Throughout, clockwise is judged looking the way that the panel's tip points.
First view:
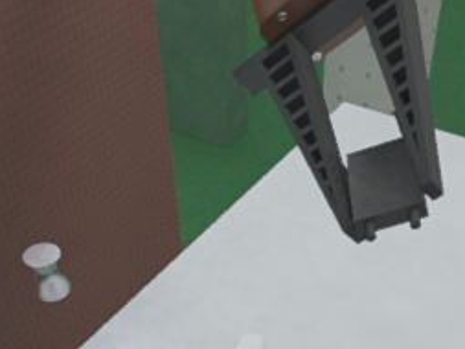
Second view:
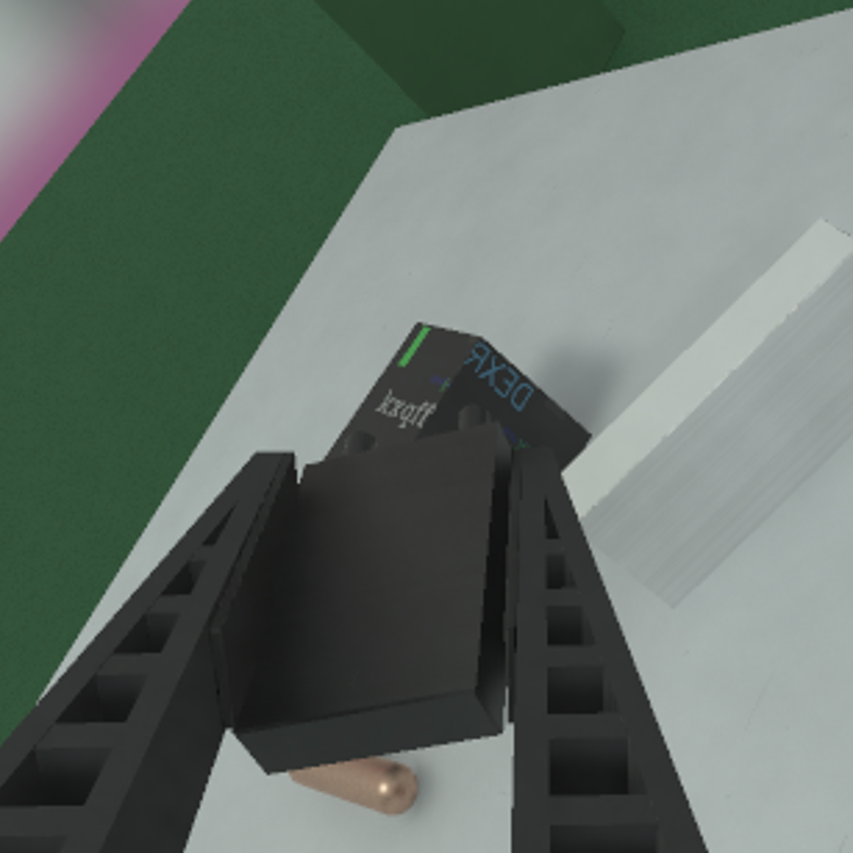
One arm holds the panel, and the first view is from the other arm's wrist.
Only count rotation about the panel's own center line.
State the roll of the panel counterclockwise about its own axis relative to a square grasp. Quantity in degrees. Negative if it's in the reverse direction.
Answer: 17.4
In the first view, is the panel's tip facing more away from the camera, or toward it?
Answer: toward
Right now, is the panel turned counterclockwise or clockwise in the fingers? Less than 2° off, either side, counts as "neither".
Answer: counterclockwise
